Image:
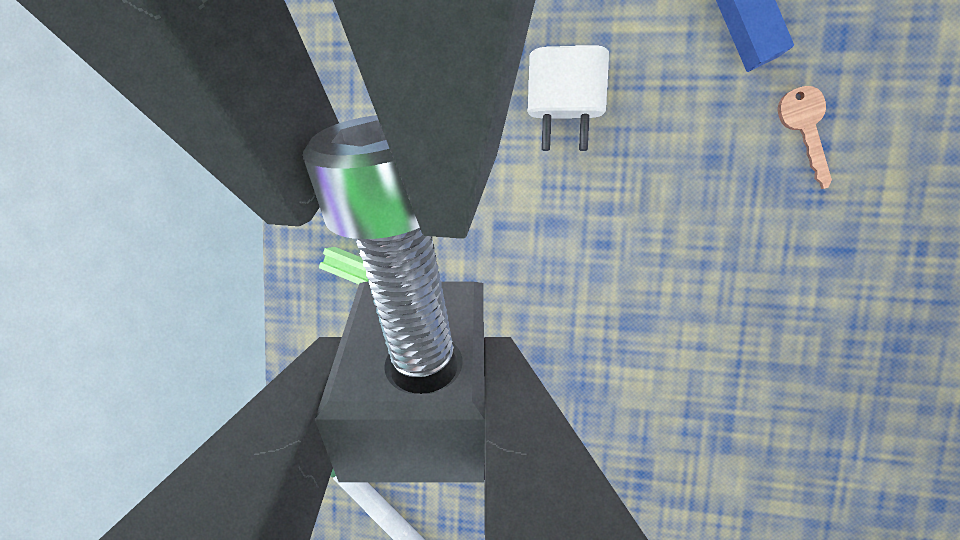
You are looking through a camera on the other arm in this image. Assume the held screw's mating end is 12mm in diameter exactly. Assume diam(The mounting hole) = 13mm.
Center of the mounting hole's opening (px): (423, 362)
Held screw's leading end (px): (422, 354)
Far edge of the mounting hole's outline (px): (421, 338)
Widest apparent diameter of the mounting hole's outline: 68 px
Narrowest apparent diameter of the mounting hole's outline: 51 px
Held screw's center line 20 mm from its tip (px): (402, 269)
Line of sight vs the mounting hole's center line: 41 degrees
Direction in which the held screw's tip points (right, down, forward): [0.10, 0.81, 0.57]
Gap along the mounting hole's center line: 2.2 mm
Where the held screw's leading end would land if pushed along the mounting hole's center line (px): (423, 362)
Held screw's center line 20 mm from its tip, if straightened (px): (413, 272)
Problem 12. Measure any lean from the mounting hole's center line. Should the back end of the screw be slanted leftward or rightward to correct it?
It should be slanted rightward.
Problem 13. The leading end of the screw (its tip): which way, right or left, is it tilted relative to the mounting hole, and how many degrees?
Right, 5°
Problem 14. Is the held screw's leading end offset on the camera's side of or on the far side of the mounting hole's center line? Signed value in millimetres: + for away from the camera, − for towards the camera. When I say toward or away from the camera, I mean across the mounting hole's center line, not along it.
0.0
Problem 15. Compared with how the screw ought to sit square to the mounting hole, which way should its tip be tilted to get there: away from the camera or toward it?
Away from the camera
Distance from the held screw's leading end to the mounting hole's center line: 0.0 mm
